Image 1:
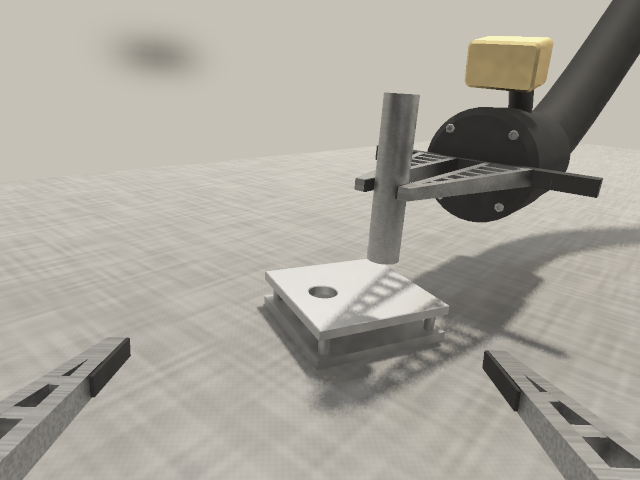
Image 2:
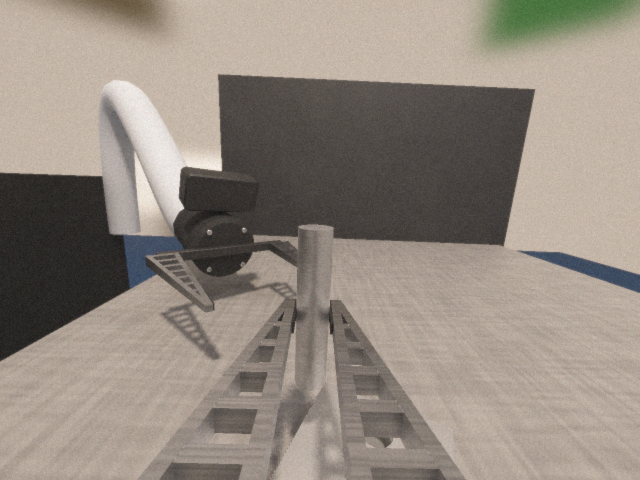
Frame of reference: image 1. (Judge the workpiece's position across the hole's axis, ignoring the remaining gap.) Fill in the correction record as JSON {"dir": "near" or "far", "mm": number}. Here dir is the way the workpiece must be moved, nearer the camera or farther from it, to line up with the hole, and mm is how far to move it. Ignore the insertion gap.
{"dir": "far", "mm": 17.8}
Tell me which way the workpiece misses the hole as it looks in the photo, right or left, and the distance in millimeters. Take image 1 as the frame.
Right, 25.1 millimeters
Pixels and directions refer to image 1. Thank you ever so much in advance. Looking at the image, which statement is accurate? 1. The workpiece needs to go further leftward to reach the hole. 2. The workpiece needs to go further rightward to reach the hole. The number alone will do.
1
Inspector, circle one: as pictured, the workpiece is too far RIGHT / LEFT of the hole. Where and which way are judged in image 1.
Right
